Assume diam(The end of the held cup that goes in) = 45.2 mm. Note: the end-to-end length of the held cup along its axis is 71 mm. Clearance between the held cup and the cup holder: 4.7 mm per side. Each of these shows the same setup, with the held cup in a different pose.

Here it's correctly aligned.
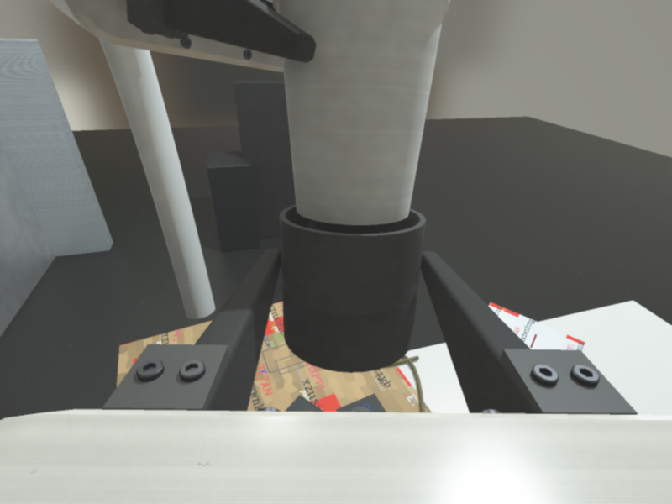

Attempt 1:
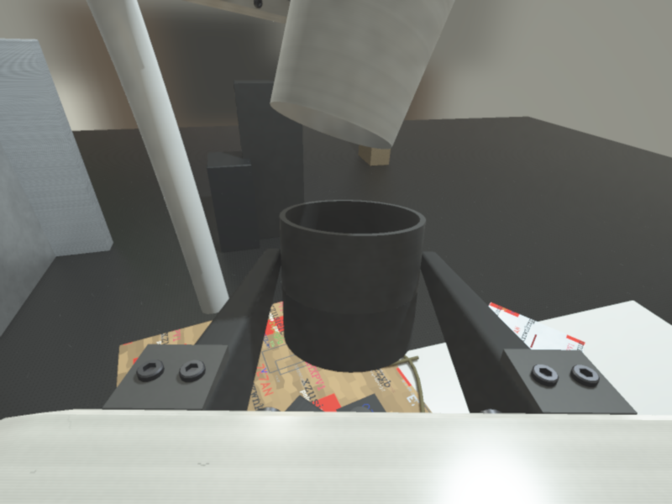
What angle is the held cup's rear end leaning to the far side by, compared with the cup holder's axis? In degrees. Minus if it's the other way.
9
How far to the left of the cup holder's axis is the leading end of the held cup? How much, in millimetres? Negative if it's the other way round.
8.7
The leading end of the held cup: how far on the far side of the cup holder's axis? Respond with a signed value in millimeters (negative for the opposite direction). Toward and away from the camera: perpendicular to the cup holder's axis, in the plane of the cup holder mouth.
-6.9
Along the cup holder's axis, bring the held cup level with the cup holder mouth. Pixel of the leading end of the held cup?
(330, 218)

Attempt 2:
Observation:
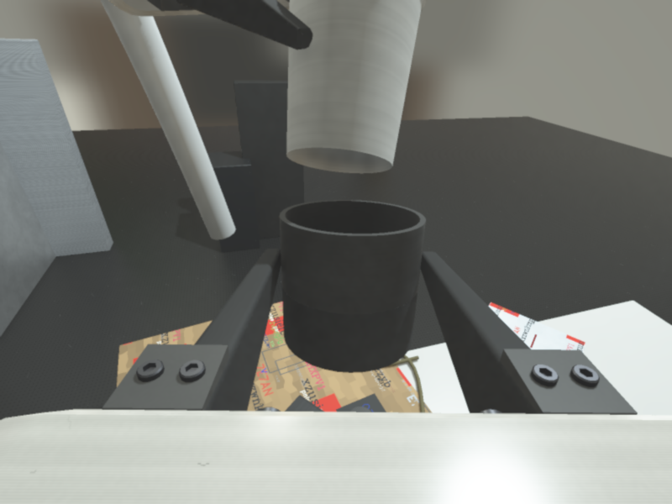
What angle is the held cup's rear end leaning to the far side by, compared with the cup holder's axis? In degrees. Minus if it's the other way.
18
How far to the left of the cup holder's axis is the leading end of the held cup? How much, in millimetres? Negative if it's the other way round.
6.1
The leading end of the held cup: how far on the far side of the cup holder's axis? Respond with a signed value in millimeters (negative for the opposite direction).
14.2
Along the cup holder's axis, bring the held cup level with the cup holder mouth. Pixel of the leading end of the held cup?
(338, 206)

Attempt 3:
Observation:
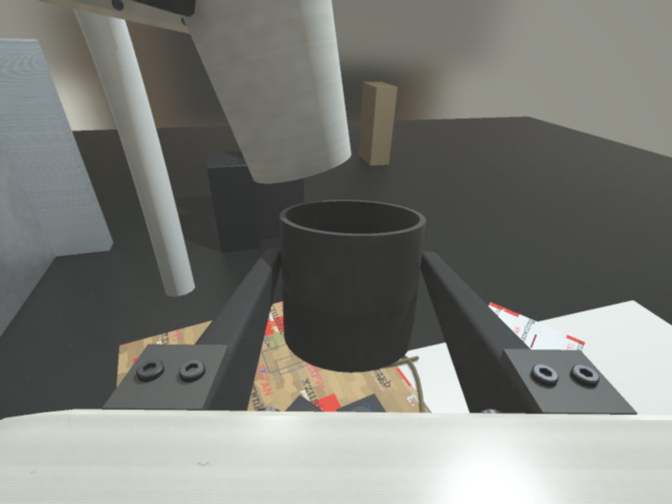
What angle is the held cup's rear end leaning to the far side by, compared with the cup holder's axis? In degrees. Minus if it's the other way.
-8
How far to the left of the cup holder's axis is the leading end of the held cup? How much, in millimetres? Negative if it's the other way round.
21.9
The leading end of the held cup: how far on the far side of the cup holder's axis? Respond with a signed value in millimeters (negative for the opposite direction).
22.6
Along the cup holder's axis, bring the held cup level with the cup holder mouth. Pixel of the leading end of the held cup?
(302, 202)

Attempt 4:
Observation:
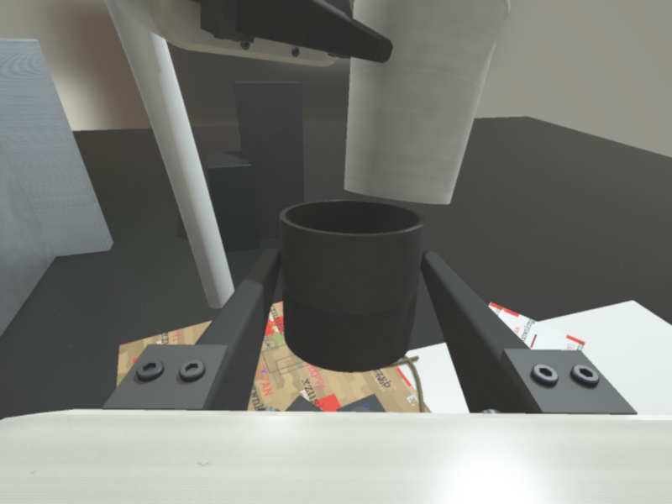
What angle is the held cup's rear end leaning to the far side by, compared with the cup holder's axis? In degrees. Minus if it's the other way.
6
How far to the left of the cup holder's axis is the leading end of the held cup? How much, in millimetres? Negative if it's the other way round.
-17.8
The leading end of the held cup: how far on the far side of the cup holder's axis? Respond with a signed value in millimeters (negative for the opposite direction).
12.3
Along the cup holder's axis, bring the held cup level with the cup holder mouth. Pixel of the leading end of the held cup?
(394, 209)

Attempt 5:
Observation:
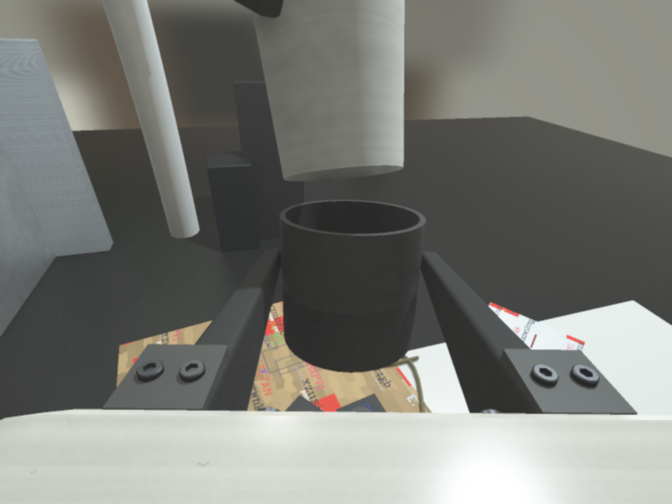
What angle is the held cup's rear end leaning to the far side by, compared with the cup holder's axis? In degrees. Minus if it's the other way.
12
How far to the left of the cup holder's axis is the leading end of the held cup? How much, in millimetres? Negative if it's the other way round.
4.1
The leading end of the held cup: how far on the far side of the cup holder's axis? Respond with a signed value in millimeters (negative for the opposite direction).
-4.5
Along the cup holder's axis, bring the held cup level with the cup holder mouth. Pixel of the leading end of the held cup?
(342, 216)

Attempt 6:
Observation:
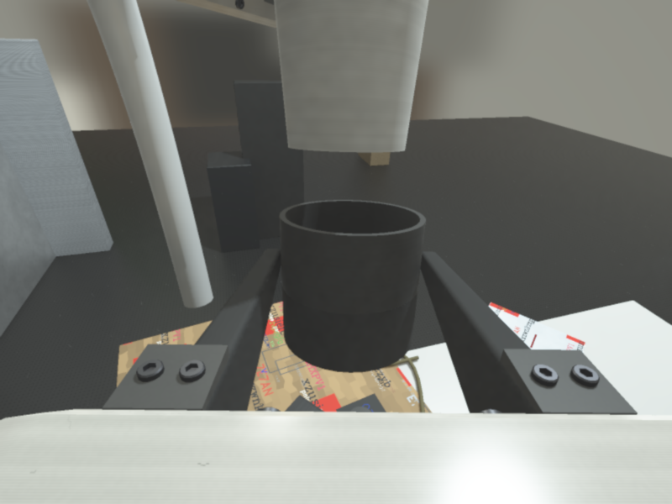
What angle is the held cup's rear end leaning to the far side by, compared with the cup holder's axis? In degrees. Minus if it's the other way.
0
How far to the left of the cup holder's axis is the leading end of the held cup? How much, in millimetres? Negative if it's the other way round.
3.3
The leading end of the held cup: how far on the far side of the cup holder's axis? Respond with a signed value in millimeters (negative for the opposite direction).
2.8
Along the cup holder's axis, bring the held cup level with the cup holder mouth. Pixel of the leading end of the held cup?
(344, 212)

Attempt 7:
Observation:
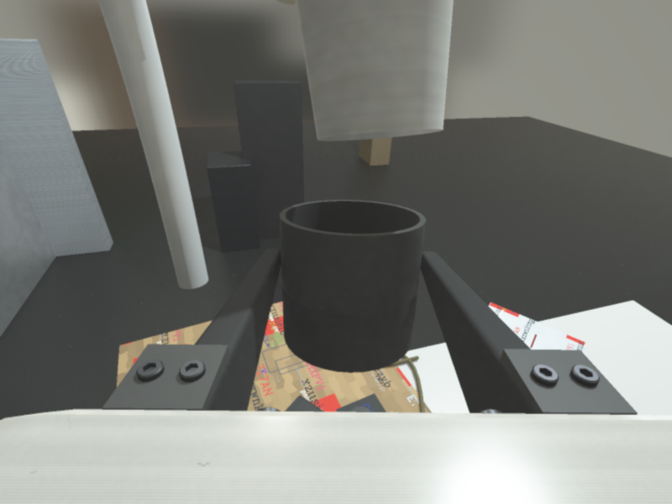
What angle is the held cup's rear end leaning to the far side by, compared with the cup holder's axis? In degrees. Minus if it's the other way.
4
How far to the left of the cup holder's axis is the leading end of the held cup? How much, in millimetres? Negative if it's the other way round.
-8.7
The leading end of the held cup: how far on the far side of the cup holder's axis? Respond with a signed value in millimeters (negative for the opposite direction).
-3.8
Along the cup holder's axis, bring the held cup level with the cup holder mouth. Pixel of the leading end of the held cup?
(373, 217)
